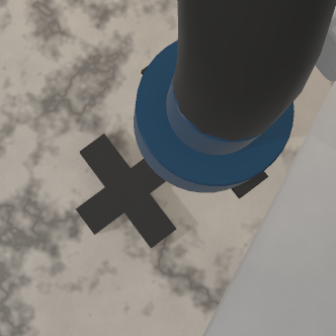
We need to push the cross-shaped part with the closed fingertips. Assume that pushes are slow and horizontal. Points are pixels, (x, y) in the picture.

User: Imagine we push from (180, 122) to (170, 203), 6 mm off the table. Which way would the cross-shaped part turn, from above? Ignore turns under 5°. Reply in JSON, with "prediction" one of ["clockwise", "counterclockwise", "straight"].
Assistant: {"prediction": "clockwise"}

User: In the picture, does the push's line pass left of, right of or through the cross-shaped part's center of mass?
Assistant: Right of it

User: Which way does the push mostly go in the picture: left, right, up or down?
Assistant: down
